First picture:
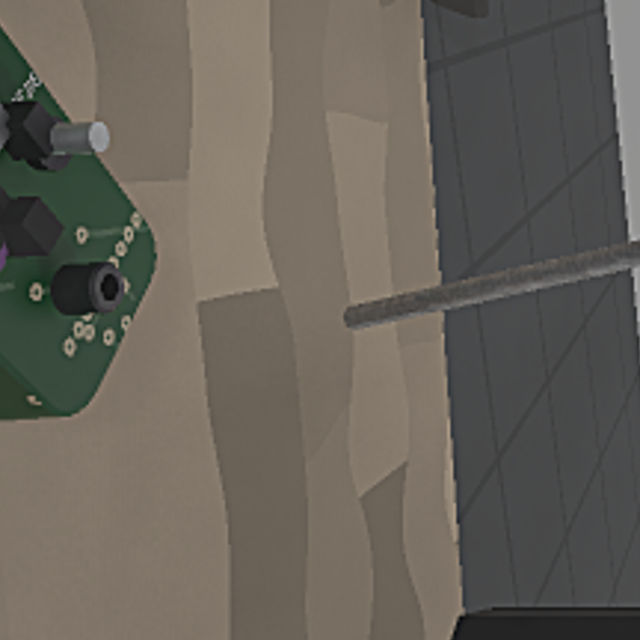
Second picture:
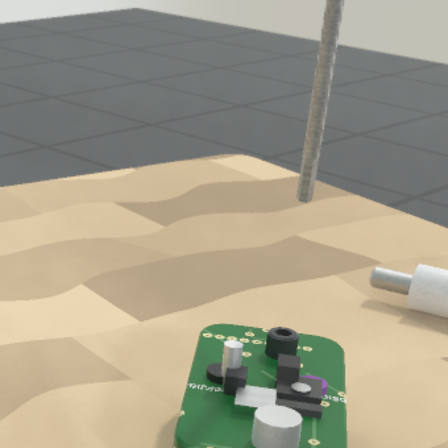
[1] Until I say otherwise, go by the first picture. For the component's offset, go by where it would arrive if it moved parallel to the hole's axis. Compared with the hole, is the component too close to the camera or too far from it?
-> Too far

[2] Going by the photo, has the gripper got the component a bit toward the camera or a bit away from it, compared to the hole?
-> A bit away from the camera, 5.7 mm.

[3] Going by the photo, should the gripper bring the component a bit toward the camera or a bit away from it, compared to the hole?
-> A bit toward the camera, 5.7 mm.

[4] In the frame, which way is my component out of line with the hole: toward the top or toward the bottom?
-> bottom

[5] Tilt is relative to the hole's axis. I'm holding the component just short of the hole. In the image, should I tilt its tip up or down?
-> Up

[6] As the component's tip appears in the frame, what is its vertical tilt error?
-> Tip tilted down

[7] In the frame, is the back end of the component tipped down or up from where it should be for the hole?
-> up

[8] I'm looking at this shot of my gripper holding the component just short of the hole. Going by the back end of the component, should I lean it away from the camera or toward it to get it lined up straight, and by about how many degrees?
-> Away from the camera, 12°

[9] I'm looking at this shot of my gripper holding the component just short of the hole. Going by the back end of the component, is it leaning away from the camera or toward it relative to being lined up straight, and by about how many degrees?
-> Toward the camera, 12°
